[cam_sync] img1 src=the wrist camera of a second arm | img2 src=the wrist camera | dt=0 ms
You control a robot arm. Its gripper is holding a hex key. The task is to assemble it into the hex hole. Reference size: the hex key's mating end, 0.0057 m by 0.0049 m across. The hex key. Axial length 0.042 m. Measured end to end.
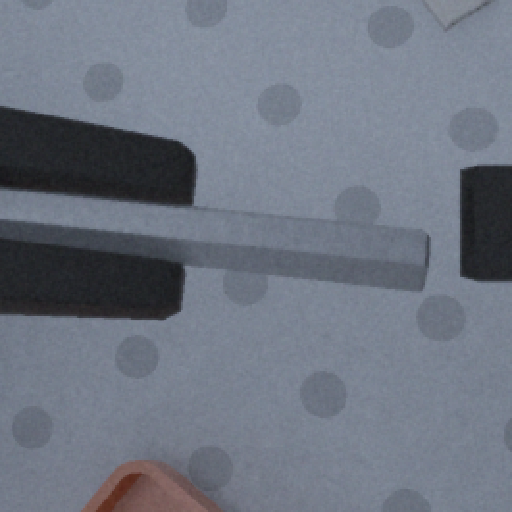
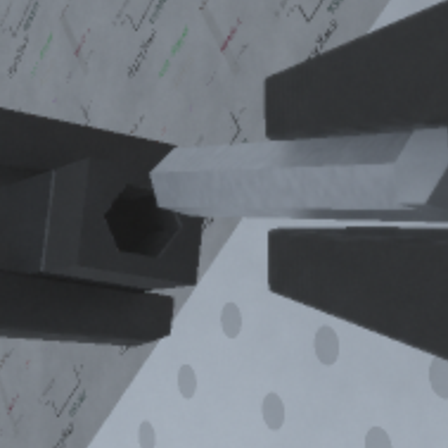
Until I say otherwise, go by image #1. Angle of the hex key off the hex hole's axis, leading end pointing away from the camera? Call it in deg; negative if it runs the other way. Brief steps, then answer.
If it were straight, the hex key would be seen about 84° from end-on
It's seen about 83° from end-on
Its tail end leans 84 - 83 = 1° toward the camera, so its leading end points away from the camera
So: 1
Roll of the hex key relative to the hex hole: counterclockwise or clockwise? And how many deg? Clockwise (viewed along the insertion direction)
clockwise, 6°
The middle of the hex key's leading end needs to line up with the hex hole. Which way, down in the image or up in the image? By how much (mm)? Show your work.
Leading end at x=426, y=261, hex hole at x=469, y=223
Gap along the axis ≈ 3.2 mm
Pushed straight in, it lands at x=466, y=261
Its miss has a component of 38.0 px down in the image
Scale that way ≈ 12.07 px/mm
Offset = 38.0 / 12.07 = 3.1 mm
So: up, 3.1 mm
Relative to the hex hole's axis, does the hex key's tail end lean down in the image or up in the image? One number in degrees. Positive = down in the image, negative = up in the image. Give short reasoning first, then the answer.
Leading end at x=426, y=261
30 mm back along its center line: x=73, y=222
If it were straight, that would be at x=71, y=258
The difference has a component of 36.0 px up in the image
At about 11.23 px/mm, that's 36.0 / 11.23 = 3.2 mm
Its tail end leans asin(3.2 / 30) = 6° that way, so its leading end points down in the image
So: -6
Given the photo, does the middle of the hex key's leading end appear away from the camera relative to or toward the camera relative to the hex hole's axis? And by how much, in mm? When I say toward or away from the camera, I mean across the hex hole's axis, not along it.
away, 1.5 mm
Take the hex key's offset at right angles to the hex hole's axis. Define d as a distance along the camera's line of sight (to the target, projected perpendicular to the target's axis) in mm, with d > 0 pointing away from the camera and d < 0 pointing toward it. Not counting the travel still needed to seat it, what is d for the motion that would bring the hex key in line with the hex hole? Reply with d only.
-1.5
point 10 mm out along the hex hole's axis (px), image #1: x=342, y=223
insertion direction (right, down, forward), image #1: [0.97, 0.00, -0.22]
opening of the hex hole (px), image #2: x=142, y=220
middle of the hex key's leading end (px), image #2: x=181, y=182
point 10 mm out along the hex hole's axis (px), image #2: x=195, y=209
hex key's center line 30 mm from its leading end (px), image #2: x=379, y=177
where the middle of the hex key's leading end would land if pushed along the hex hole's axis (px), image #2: x=164, y=186
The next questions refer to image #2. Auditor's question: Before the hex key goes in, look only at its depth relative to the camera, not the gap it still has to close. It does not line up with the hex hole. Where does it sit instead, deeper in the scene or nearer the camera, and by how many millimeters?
Deeper in the scene, 2.6 mm
